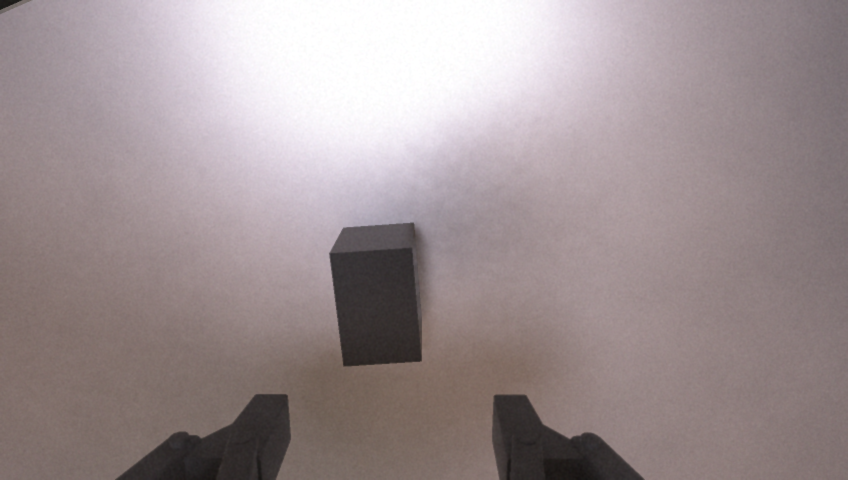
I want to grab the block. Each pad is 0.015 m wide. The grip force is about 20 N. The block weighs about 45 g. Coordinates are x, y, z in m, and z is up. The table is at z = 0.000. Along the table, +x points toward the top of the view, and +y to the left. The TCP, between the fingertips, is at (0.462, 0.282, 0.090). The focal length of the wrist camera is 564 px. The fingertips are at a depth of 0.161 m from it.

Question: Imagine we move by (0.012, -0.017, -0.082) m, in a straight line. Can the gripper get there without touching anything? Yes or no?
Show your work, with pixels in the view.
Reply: Path of the gripper's tip: (391, 418) to (441, 281)
Height above the table: 0.090 m to 0.009 m
After 0.056 m, a finger hits the block at (350, 334).
Answer: No
